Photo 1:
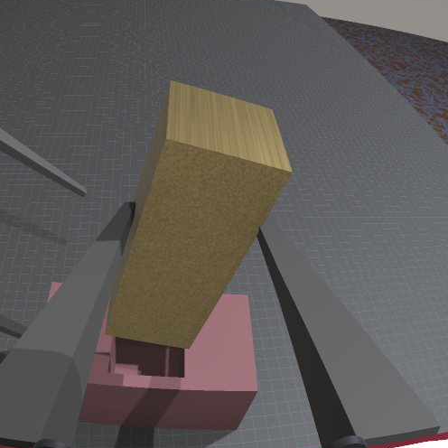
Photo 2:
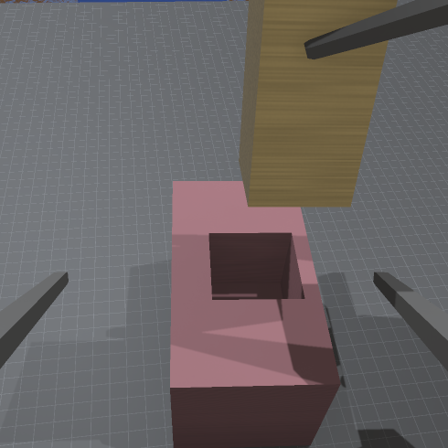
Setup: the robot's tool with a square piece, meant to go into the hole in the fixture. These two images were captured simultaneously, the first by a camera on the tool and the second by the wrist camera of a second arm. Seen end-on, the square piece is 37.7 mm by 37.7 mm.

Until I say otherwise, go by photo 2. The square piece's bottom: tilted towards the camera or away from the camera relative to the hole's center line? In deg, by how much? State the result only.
towards, 11°
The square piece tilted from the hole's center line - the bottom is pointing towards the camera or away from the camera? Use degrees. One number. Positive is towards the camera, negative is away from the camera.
11
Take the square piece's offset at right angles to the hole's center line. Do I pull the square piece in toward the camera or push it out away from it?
Pull it in toward the camera, 2.5 mm.
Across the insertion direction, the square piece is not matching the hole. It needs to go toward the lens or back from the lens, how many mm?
Toward the lens, 2.5 mm.
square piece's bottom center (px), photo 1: (149, 307)
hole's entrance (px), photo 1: (148, 343)
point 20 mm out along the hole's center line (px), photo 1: (148, 323)
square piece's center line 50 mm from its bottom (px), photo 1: (180, 234)
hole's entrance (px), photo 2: (254, 264)
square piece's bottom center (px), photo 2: (290, 182)
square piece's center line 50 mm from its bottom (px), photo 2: (309, 45)
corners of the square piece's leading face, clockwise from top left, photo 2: (238, 161), (327, 161), (350, 206), (248, 207)
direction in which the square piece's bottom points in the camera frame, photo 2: [-0.03, 0.78, 0.62]
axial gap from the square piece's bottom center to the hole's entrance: 48.2 mm
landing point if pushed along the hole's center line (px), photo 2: (274, 263)
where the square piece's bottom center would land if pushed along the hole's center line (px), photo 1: (147, 357)
